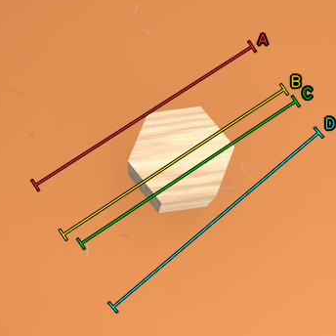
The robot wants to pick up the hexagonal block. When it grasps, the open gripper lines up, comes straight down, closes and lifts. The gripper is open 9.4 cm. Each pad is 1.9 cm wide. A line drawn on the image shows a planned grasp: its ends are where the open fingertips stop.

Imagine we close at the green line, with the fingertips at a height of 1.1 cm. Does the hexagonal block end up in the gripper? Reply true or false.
true
